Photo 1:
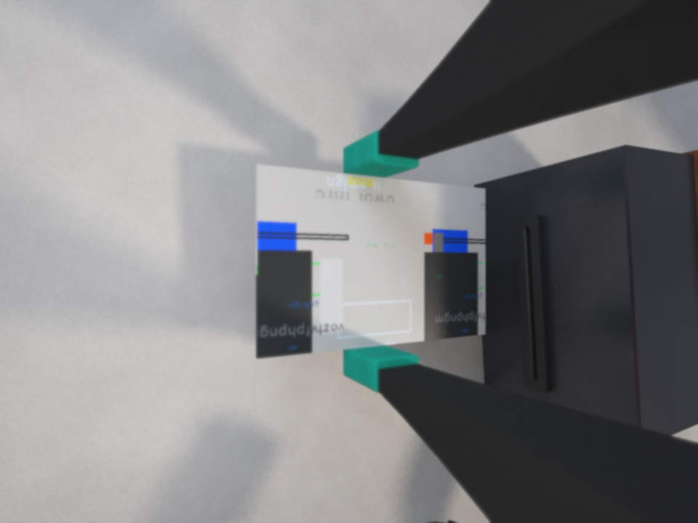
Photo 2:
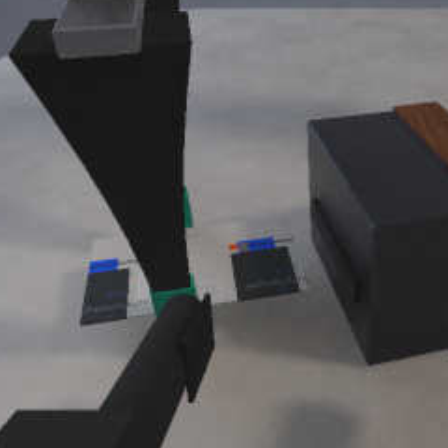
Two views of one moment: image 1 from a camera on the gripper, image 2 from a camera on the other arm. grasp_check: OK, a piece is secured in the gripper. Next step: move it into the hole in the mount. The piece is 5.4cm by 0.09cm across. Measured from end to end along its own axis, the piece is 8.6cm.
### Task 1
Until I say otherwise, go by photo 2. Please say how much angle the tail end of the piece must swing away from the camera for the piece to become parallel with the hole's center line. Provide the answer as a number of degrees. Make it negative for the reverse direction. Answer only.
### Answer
-2

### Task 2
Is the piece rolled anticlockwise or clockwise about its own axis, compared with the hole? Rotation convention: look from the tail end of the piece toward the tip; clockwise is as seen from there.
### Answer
Clockwise

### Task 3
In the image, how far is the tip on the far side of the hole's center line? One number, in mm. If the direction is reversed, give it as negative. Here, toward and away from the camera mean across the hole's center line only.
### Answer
19

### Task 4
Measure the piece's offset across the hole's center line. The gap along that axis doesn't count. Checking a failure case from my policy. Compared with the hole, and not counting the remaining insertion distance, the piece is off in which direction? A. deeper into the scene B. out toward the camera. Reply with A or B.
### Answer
A

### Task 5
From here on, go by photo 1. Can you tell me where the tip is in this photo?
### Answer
x=484, y=261

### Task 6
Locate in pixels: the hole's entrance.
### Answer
x=530, y=303

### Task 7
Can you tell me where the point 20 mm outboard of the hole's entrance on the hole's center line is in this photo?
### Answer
x=490, y=308

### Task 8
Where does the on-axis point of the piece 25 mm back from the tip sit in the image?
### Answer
x=431, y=261

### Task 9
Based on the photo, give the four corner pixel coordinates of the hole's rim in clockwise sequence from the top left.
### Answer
x=524, y=229, x=528, y=229, x=536, y=377, x=532, y=376

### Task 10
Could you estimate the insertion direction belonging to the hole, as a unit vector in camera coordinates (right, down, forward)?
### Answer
[0.88, -0.04, 0.47]

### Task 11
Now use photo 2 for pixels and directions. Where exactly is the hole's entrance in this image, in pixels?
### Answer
x=331, y=246

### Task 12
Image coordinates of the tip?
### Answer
x=296, y=249

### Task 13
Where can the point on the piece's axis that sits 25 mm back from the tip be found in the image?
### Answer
x=238, y=258

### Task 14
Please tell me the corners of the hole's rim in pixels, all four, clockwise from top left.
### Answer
x=314, y=211, x=350, y=284, x=350, y=288, x=314, y=214

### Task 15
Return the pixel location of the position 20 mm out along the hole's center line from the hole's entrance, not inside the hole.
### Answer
x=282, y=254

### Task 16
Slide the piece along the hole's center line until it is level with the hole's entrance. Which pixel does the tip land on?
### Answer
x=321, y=245

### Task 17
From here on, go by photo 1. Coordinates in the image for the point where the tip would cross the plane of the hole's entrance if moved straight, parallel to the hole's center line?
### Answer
x=505, y=260

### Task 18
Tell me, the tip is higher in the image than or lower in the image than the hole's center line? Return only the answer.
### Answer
Higher

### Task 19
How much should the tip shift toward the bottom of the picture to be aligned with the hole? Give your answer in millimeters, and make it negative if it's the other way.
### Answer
17

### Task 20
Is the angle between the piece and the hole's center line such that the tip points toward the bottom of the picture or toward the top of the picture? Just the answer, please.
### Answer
Down

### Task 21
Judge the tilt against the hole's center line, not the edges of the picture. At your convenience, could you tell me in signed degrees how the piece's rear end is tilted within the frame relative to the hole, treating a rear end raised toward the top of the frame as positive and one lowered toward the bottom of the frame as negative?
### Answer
+2°
